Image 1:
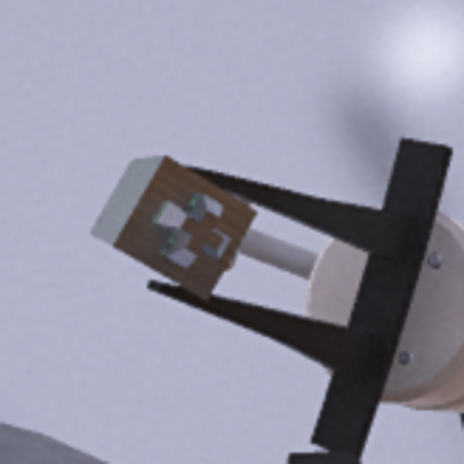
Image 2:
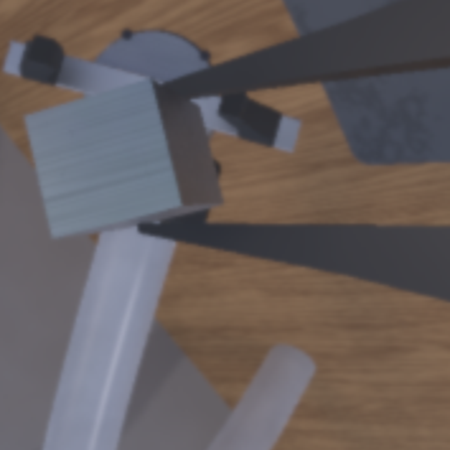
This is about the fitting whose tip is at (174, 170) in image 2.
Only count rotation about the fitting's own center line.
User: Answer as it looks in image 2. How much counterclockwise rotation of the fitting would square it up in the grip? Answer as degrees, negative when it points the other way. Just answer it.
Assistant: -13.7
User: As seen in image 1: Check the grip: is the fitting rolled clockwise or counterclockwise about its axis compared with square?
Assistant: clockwise
